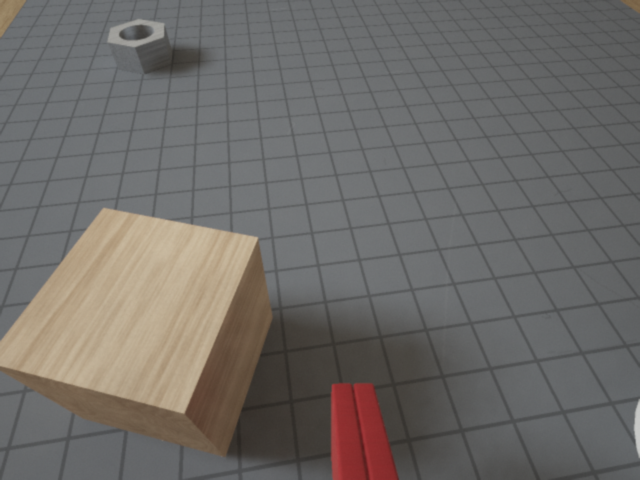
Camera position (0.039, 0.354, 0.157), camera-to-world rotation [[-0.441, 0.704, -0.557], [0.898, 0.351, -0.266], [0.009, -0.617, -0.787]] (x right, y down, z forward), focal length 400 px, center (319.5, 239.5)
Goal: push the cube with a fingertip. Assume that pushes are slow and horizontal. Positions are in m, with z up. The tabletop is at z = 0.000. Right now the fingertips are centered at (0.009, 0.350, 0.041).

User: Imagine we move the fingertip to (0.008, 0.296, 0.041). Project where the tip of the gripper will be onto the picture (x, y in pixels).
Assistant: (192, 334)

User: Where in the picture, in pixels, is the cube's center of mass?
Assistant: (165, 333)

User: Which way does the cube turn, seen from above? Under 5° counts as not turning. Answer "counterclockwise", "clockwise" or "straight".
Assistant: straight

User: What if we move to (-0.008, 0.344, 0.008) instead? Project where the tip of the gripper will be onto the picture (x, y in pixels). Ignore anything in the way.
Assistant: (349, 390)

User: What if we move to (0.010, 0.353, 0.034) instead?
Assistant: (357, 433)

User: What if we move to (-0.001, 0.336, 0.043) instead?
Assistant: (321, 362)

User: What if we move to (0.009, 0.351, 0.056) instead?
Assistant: (361, 404)
